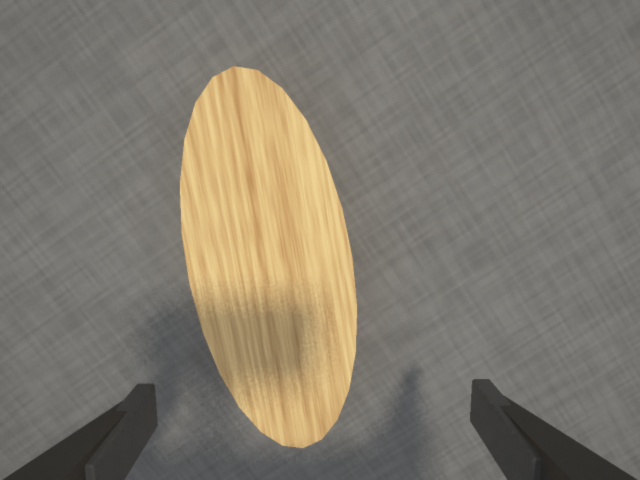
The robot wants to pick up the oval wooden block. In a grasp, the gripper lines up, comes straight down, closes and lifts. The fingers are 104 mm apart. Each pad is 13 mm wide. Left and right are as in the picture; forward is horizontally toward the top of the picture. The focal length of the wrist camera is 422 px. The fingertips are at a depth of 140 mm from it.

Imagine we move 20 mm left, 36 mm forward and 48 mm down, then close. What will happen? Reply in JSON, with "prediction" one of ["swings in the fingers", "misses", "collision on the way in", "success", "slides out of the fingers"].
{"prediction": "success"}

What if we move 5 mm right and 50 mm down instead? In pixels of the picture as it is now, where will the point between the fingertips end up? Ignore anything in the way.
(324, 343)

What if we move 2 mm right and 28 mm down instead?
(319, 365)

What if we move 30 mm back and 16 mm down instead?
(314, 453)

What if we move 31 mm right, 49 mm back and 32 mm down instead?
(387, 468)

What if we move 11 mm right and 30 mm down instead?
(342, 362)

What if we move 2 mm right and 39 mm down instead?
(319, 352)
